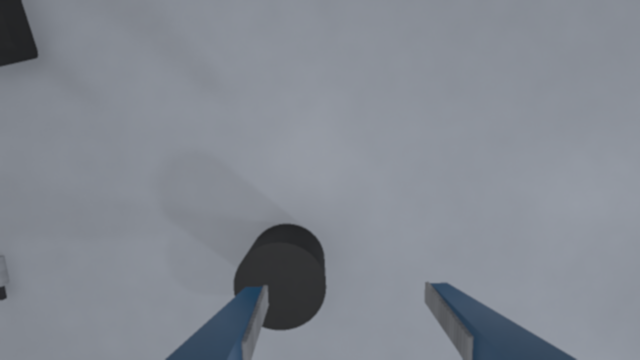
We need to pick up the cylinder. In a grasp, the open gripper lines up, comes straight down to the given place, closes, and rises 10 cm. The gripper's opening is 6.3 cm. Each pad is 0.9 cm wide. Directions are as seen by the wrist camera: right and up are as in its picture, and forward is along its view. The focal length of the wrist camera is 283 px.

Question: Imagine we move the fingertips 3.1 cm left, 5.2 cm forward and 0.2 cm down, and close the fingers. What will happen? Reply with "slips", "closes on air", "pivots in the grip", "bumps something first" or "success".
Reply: success

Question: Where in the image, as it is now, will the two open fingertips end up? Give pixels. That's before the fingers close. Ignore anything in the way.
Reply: (230, 262) and (338, 259)

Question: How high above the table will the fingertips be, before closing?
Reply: 1.5 cm

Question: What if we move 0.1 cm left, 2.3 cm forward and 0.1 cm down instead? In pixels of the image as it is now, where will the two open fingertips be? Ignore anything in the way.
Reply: (274, 279) and (405, 276)

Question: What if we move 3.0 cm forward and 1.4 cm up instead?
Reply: (278, 242) and (402, 239)
